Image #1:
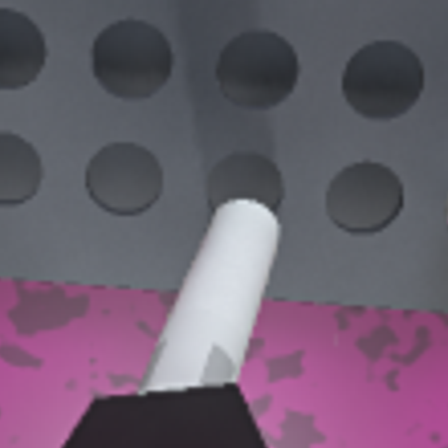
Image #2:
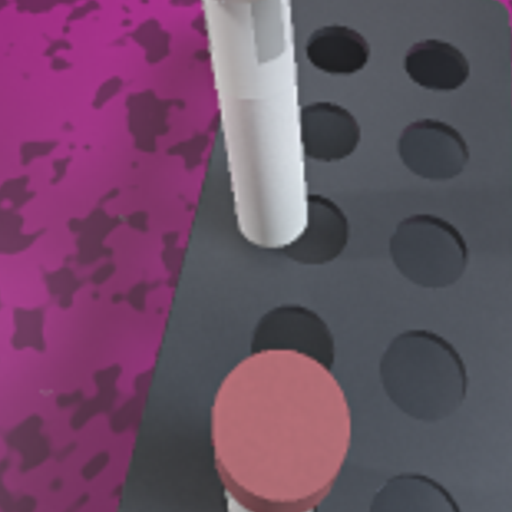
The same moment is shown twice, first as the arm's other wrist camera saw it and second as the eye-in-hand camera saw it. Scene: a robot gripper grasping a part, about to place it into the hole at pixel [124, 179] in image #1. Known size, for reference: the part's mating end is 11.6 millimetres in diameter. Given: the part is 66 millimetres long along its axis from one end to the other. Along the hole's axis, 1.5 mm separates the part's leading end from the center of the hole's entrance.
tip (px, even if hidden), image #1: (246, 228)
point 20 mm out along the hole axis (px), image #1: (114, 225)
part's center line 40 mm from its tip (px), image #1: (190, 379)
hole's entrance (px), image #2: (325, 130)
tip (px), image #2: (273, 221)
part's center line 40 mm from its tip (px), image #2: (249, 30)
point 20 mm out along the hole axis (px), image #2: (335, 64)
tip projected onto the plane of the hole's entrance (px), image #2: (273, 225)
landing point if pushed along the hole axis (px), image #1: (245, 224)

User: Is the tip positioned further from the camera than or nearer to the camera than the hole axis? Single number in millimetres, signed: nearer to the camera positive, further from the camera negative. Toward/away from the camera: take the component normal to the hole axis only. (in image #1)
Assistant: -7.3

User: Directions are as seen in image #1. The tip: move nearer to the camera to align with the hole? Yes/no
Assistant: yes

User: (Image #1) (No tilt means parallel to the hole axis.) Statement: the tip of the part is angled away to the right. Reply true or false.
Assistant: true

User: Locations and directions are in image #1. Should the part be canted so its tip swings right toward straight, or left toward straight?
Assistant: Left

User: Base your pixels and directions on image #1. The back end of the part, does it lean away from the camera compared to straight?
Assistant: Yes

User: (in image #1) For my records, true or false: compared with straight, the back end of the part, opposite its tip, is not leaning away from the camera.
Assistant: False
